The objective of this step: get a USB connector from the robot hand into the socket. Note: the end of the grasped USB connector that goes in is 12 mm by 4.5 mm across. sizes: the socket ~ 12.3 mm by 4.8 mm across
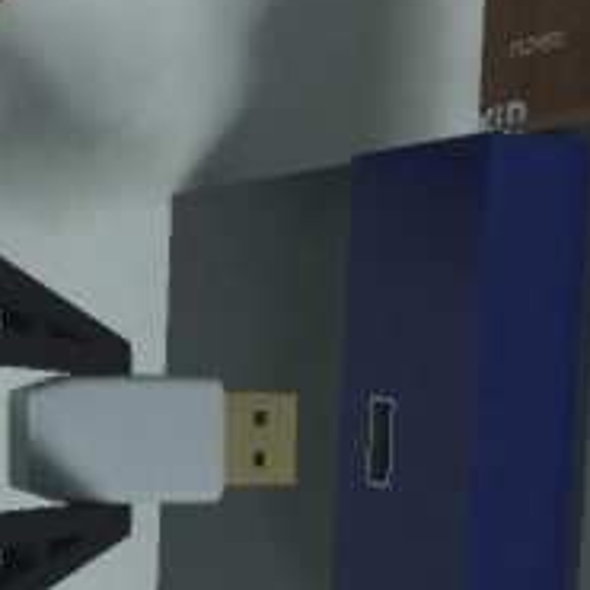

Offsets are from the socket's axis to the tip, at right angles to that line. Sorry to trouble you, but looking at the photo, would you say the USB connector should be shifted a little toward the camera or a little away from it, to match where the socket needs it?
away
